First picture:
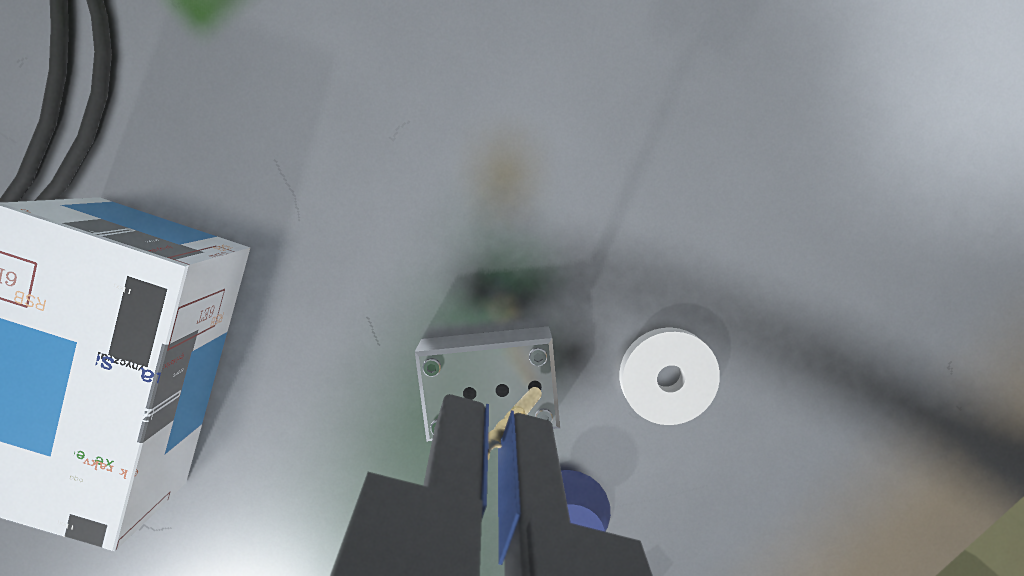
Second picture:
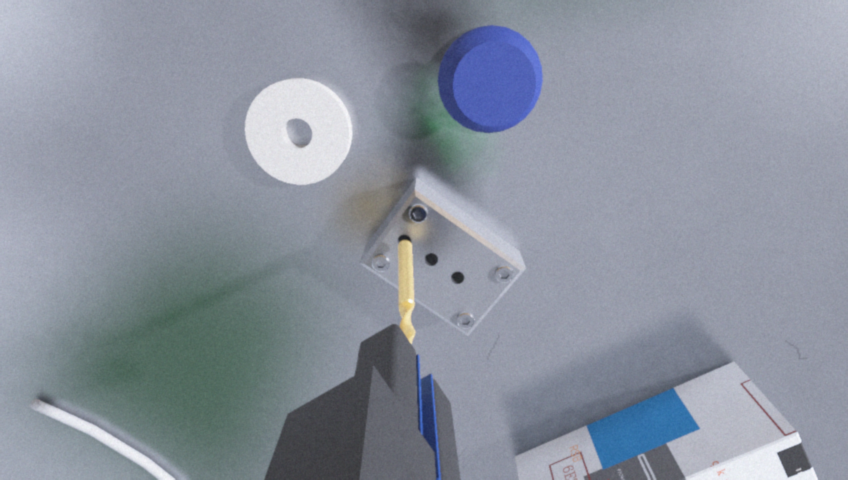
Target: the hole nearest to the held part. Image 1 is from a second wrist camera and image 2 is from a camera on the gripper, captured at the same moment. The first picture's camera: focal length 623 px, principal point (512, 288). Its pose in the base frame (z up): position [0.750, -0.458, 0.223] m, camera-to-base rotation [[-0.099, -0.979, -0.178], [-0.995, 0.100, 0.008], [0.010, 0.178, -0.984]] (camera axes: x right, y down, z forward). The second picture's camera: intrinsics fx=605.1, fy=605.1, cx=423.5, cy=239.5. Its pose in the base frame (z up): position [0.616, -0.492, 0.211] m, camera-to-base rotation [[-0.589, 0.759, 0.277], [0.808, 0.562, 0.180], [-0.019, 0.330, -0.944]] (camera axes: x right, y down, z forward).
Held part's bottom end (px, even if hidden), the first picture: (535, 393)
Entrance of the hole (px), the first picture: (534, 387)
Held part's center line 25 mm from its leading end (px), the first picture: (521, 409)
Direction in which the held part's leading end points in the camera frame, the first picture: [0.20, -0.02, 0.98]
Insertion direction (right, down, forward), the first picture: [-0.01, -0.18, 0.98]
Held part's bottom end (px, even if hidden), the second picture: (405, 245)
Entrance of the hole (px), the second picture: (404, 241)
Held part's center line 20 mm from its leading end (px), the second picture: (405, 282)
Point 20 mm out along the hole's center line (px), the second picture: (401, 262)
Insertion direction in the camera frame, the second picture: [0.02, -0.33, 0.94]
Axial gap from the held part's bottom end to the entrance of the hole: 5.0 mm
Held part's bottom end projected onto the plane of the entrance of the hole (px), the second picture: (405, 240)
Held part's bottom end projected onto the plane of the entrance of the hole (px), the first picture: (534, 388)

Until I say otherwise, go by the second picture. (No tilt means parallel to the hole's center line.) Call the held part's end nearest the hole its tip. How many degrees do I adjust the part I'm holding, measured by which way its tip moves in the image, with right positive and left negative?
5°

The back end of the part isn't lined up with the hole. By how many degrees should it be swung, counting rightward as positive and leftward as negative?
-5°

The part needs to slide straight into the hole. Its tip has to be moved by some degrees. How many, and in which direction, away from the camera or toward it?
14 degrees, away from the camera.

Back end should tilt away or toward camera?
toward

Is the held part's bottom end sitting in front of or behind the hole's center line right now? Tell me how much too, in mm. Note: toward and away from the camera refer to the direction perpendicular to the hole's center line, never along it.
0.3 mm in front

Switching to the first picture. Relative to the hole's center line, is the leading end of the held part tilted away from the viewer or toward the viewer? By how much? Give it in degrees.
10° away

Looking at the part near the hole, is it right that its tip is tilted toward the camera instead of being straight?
No
